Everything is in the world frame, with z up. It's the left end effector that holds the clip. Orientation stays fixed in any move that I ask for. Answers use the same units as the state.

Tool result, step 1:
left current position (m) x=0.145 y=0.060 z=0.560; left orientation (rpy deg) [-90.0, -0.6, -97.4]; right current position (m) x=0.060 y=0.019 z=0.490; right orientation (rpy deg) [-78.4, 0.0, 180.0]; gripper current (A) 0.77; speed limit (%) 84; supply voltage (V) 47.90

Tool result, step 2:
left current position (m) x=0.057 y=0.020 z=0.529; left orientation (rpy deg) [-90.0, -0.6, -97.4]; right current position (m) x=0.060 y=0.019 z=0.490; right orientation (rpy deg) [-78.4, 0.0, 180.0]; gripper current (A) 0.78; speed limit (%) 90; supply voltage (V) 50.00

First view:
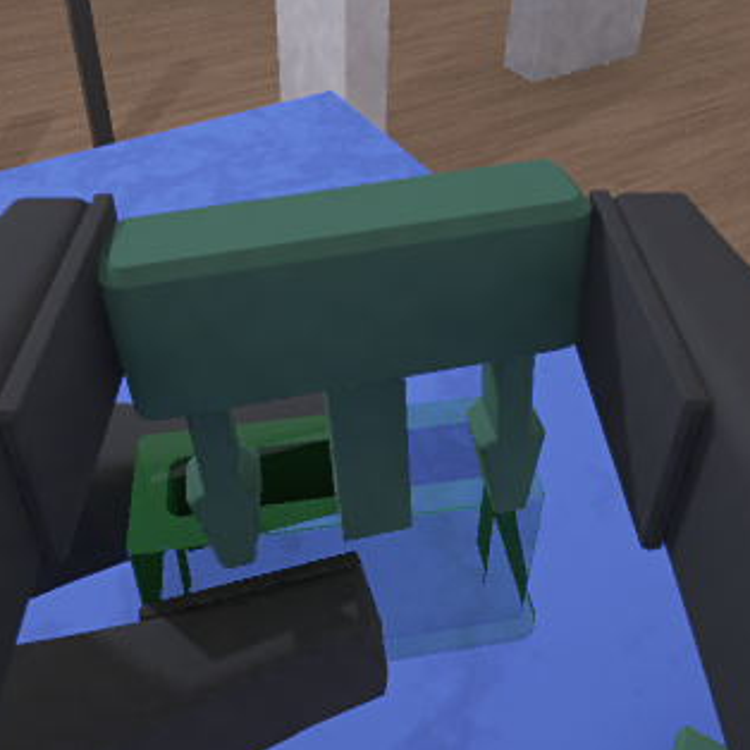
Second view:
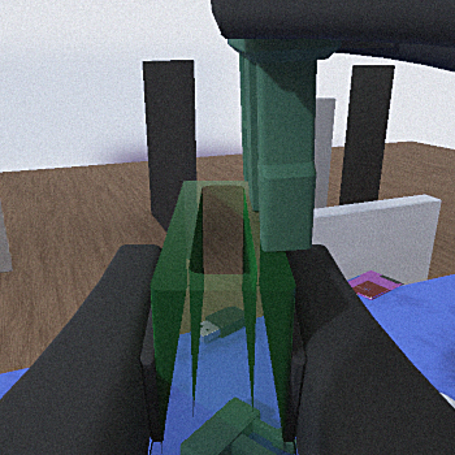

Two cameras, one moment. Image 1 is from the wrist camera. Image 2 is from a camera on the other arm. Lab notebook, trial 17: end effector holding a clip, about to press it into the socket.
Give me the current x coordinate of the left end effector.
0.057

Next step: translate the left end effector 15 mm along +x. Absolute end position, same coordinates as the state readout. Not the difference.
x=0.072 y=0.020 z=0.529

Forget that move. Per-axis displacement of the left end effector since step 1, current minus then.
x=-0.088 y=-0.040 z=-0.031
